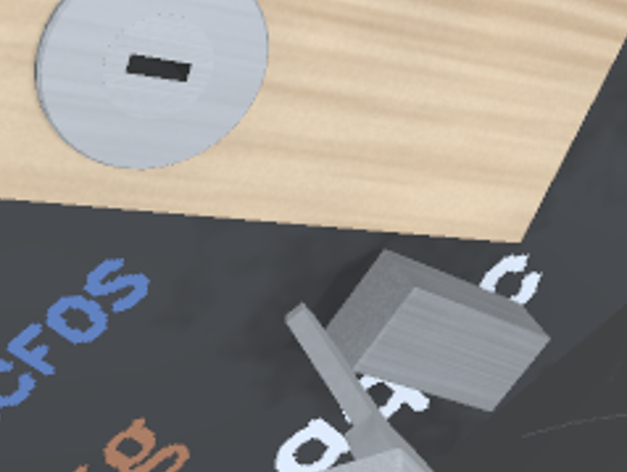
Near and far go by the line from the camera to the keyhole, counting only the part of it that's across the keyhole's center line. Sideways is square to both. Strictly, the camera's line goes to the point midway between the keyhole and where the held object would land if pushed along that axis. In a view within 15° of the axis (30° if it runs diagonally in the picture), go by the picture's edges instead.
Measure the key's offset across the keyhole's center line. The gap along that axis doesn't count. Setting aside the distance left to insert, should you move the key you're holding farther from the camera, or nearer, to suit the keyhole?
Nearer
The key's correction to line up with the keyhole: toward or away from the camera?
Toward
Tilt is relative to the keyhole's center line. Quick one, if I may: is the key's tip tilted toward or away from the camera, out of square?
Toward
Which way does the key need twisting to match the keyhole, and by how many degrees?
Counterclockwise, 36.9°
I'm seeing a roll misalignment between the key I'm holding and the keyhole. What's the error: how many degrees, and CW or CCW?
36.9° CW
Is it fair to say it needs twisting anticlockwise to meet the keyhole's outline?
Yes
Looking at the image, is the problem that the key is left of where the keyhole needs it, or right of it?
It's left of it.
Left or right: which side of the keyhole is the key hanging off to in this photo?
left
